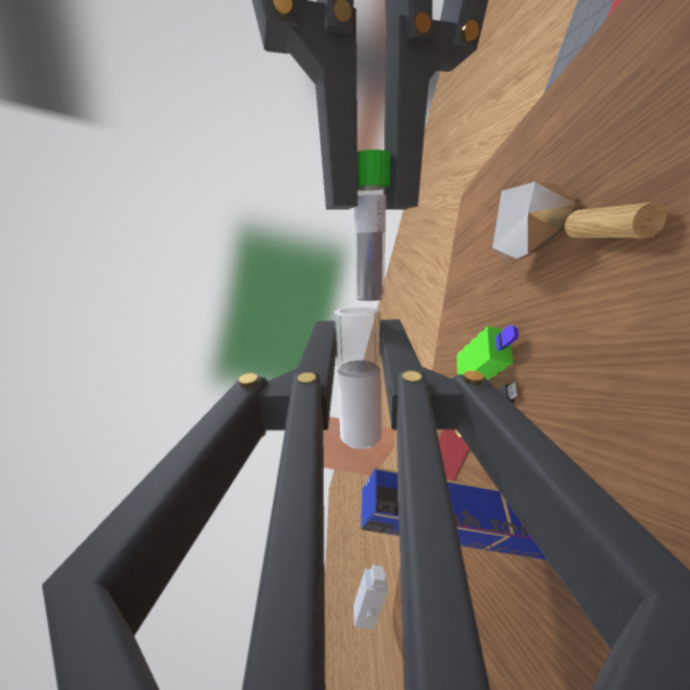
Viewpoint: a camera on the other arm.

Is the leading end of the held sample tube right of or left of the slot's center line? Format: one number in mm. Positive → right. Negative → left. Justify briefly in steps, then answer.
Tip at (369, 299), slot at (357, 310)
Gap along the axis ≈ 3.9 mm
Pushed straight in, it lands at (369, 310)
Its miss has a component of 12.8 px right
Scale that way ≈ 2.82 px/mm
Offset = 12.8 / 2.82 = 4.5 mm
=> 4.5

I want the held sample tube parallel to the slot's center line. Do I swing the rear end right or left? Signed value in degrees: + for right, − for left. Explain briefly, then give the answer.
Tip at (369, 299)
30 mm back along its center line: (369, 207)
If it were straight, that would be at (367, 207)
The difference has a component of 2.3 px right
At about 3.07 px/mm, that's 2.3 / 3.07 = 0.7 mm
Its rear end leans asin(0.7 / 30) = 1° that way, so its tip points left
=> -1

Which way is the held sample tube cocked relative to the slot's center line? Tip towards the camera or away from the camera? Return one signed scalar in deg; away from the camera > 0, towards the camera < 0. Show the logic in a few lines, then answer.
If it were straight, the held sample tube would be seen about 81° from end-on
It's seen about 81° from end-on
Its rear end leans 81 - 81 = 0°
=> 0
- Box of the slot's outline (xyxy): [339, 307, 374, 313]
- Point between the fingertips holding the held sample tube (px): (371, 208)
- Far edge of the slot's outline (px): (357, 307)
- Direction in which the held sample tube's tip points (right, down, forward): [0.02, 0.96, 0.29]
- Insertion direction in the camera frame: [0.05, 0.96, 0.28]
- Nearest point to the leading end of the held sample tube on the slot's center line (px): (356, 299)
